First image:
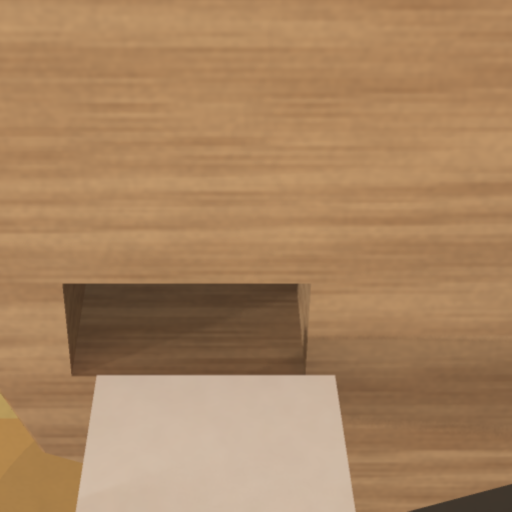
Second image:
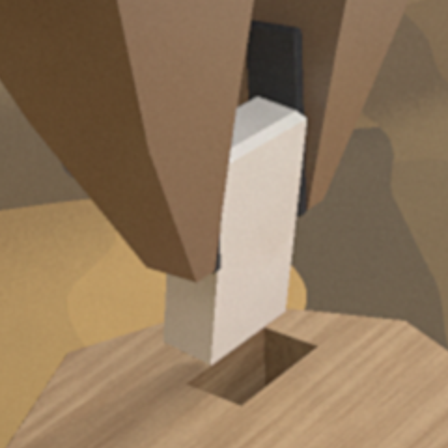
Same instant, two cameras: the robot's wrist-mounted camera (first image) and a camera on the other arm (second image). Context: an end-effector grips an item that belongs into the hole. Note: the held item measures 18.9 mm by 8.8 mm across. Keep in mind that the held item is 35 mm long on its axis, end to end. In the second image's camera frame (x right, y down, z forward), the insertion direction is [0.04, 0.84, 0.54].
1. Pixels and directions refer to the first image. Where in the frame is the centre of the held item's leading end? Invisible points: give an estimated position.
(215, 409)

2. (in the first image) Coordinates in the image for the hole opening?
(187, 331)

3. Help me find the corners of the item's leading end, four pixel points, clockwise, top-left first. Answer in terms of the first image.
(113, 377), (318, 378), (315, 440), (116, 440)

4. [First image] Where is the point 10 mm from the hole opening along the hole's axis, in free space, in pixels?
(184, 416)

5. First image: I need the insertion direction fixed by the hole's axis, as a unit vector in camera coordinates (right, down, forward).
[0.00, -0.58, 0.82]

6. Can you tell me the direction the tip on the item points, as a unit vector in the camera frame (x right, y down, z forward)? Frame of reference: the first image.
[0.00, -0.49, 0.87]

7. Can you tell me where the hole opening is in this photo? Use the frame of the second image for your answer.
(253, 364)

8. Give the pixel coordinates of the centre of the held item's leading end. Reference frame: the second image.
(224, 332)

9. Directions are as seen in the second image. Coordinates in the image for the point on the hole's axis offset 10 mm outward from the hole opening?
(253, 308)

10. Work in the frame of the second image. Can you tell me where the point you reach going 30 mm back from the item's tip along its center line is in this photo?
(239, 154)

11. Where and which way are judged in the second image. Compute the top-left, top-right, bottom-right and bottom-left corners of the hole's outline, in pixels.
(185, 384), (264, 327), (318, 346), (241, 406)

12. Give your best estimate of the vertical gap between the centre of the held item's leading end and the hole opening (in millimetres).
6 mm

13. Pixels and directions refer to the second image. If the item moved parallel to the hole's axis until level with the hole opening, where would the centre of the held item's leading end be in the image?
(225, 364)

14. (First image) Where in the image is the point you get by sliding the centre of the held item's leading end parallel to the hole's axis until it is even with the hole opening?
(215, 362)

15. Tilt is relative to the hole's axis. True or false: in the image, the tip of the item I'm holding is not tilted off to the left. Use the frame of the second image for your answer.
False

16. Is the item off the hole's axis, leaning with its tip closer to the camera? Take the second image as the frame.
no

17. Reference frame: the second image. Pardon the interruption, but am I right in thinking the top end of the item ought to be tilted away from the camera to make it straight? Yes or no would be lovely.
Yes

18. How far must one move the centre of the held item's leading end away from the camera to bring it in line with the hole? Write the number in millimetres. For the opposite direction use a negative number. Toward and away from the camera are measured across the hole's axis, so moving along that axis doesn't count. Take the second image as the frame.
0

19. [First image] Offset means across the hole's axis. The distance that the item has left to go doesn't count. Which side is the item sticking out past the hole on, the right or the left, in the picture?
right

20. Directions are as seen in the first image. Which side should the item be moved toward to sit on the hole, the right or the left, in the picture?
left
